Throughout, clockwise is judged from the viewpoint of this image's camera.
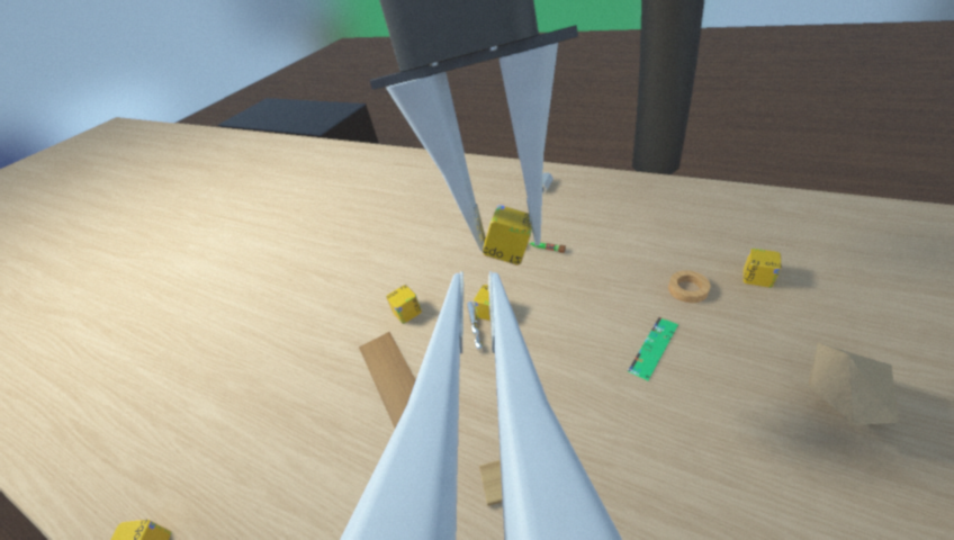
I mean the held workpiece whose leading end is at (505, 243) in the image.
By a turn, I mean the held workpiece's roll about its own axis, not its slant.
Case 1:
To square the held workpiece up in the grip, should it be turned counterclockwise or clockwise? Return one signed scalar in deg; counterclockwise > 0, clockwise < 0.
27
